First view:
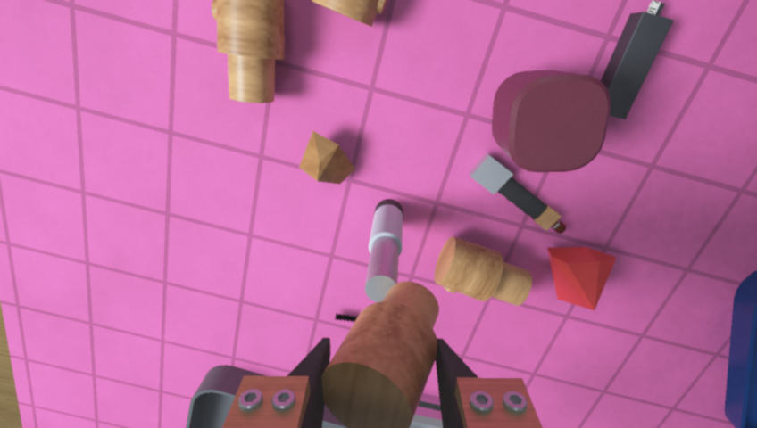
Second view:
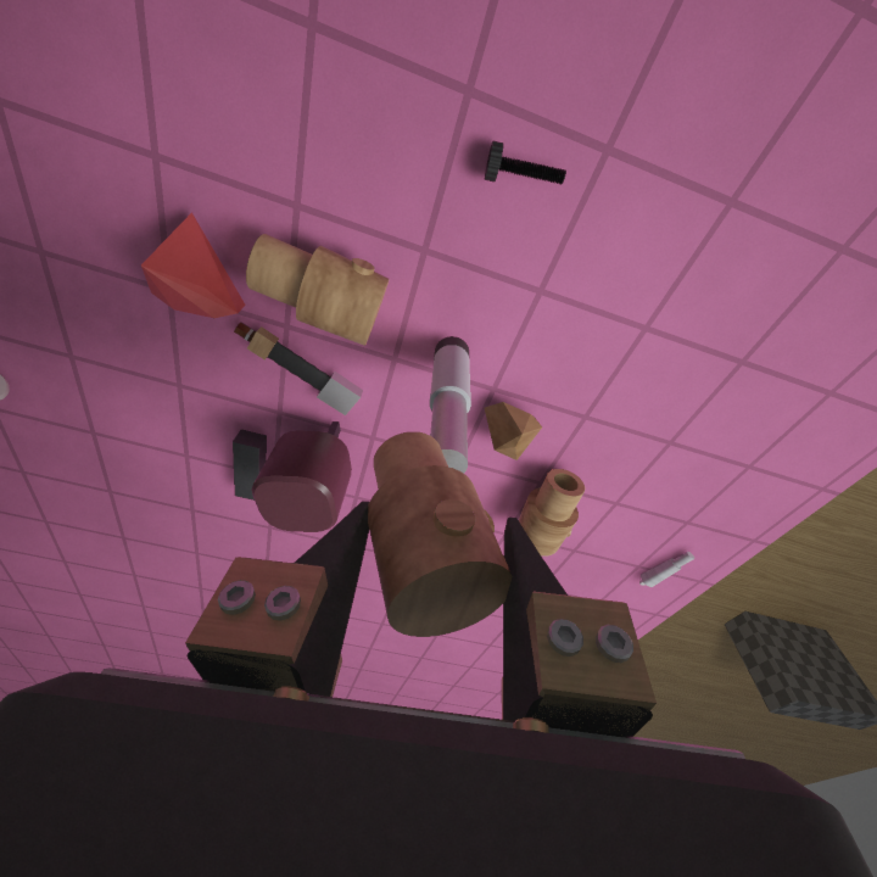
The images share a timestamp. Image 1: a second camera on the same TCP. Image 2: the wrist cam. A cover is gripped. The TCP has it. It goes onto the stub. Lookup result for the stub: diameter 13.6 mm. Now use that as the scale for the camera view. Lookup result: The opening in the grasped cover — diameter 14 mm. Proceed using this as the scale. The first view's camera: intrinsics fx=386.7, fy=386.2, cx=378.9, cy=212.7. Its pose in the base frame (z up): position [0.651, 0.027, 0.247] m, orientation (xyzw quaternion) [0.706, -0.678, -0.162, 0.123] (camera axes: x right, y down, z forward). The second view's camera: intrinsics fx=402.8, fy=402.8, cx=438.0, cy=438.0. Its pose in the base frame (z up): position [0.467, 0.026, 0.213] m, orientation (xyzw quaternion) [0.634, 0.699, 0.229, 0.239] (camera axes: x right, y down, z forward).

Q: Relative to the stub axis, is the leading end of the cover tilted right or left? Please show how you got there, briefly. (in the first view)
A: Leading end at [412, 304]
50 mm back along its center line: [364, 400]
If it were straight, that would be at [415, 408]
The difference has a component of 50.8 px left
At about 3.38 px/mm, that's 50.8 / 3.38 = 15.0 mm
Its tail end leans asin(15.0 / 50) = 17° that way, so its leading end points right
Answer: Right
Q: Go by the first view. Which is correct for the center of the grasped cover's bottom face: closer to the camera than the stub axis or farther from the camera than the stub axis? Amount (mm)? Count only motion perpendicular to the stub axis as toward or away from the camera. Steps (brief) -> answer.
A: The first view: leading end at [412, 304], stub at [381, 289]
The second view: leading end at [407, 458], stub at [447, 464]
Let g be the gap along the axis, d the offset away from the first view's camera, and s the offset to the right in the first view
s ≈ 13.2 mm
In the first view it looks 4.7 mm out along the axis: 0.57 g + 0.82 d - 0.06 s = 4.7
In the second view it looks -1.4 mm out along the axis: 0.67 g - 0.74 d - 0.04 s = -1.4
Solving: g = 3.4 mm, d = 4.3 mm
Answer: Farther, 4.3 mm
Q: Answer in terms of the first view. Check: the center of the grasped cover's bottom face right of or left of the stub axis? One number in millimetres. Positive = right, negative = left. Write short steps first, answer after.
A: Leading end at [412, 304], stub at [381, 289]
Gap along the axis ≈ 3.4 mm
Pushed straight on, it lands at [412, 299]
Its miss has a component of 31.7 px right
Scale that way ≈ 2.4 px/mm
Offset = 31.7 / 2.4 = 13.2 mm
Answer: 13.2
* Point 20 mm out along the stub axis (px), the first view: [377, 320]
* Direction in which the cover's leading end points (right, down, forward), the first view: [0.36, -0.38, 0.85]
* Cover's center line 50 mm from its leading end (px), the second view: [451, 599]
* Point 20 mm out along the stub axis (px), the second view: [445, 510]
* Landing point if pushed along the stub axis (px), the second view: [408, 452]
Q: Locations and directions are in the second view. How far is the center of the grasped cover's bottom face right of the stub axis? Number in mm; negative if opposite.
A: -13.3
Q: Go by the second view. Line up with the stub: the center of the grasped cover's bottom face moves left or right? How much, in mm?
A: Right, 13.3 mm
